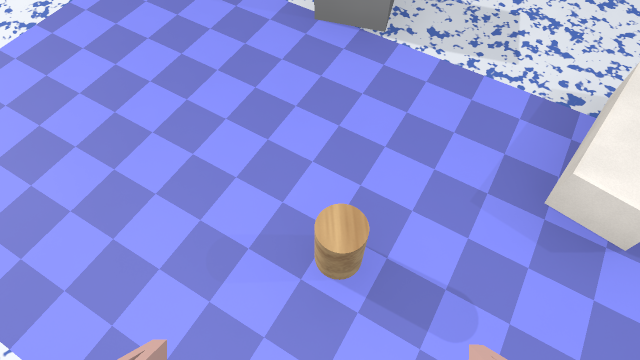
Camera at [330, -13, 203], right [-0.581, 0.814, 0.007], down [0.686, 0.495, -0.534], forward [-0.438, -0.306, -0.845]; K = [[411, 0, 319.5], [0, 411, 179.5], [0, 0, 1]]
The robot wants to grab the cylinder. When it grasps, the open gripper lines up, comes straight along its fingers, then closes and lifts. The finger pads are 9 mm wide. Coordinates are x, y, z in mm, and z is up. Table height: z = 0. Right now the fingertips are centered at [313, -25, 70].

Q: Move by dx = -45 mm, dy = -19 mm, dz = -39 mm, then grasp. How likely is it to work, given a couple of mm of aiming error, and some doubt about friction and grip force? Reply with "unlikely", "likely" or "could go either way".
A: unlikely
